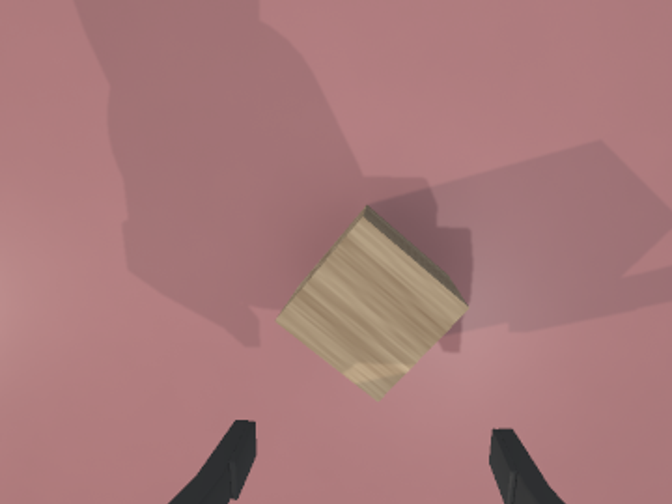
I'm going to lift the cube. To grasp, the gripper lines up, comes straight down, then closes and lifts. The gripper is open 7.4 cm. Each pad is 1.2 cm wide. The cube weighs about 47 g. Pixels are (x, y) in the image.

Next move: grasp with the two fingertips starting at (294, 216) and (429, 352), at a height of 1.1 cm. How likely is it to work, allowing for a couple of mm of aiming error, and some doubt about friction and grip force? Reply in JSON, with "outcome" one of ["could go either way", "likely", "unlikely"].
{"outcome": "likely"}
